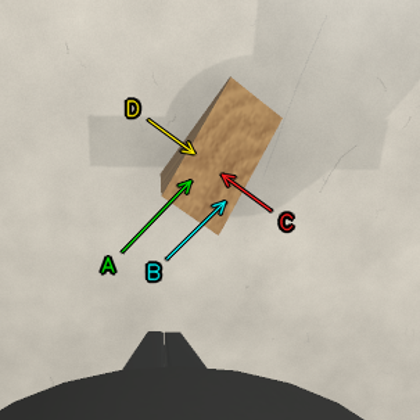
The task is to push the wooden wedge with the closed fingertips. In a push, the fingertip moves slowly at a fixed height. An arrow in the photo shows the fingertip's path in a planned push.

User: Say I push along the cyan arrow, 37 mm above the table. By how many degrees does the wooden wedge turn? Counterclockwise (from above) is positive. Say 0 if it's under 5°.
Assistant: 24
